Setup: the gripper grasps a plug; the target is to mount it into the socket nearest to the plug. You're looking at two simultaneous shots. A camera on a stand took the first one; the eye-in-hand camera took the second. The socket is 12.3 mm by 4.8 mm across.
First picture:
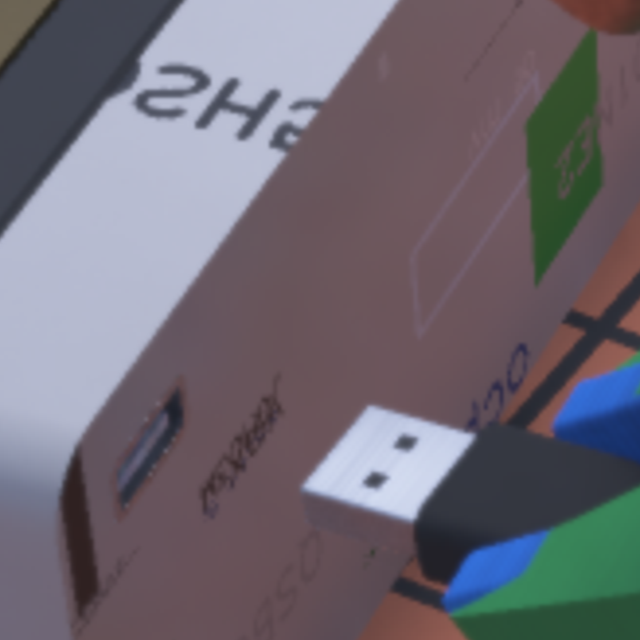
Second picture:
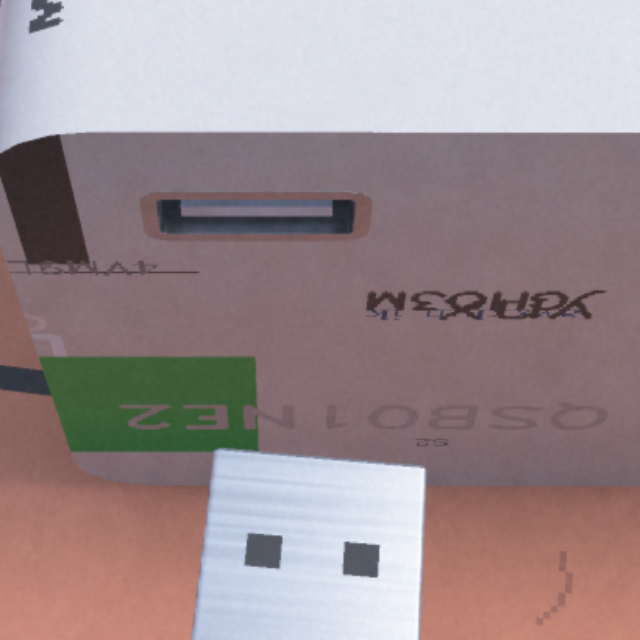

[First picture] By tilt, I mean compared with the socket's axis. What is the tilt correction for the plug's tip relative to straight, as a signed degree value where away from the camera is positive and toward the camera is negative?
-6.7°
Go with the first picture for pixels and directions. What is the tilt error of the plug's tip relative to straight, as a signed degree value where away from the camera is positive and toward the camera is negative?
+6.7°
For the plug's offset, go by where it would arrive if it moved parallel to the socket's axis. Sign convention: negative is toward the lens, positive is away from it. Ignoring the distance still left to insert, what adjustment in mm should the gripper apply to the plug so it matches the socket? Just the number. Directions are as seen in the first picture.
-2.4
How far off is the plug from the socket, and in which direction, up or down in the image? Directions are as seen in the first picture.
2.9 mm up
